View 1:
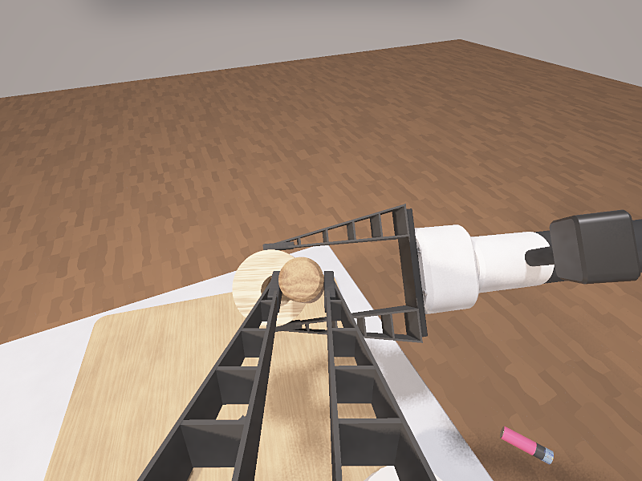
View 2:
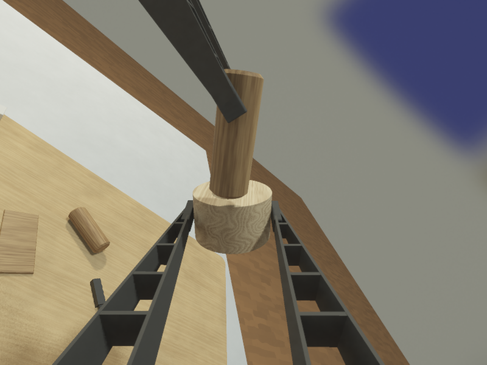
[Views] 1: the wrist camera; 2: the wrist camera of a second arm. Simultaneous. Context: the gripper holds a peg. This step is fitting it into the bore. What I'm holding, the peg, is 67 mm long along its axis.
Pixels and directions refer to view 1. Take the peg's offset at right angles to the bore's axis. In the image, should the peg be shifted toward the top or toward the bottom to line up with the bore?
Toward the bottom
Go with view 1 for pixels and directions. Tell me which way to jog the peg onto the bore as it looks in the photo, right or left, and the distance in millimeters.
Left, 22.4 millimeters
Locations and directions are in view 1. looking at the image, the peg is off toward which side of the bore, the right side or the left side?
the right side
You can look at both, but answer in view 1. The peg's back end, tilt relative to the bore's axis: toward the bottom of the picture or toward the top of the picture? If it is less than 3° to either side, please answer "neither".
Up
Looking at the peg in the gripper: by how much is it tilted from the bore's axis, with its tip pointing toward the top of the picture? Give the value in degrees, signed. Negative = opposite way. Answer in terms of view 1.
-7
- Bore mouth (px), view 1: (277, 290)
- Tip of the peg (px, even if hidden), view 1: (307, 286)
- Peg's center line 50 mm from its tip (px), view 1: (303, 281)
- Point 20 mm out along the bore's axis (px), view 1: (273, 292)
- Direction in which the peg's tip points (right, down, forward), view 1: [0.01, 0.20, 0.98]
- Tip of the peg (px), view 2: (228, 192)
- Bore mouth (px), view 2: (228, 192)
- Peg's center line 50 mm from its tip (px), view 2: (238, 105)
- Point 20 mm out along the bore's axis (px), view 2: (228, 165)
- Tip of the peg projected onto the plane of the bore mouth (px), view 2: (228, 206)
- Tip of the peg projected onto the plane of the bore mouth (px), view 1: (307, 286)
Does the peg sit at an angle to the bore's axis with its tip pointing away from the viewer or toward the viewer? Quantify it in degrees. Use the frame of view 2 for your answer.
0°
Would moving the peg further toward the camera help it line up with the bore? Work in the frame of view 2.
No
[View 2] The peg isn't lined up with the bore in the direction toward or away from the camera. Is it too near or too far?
Too near
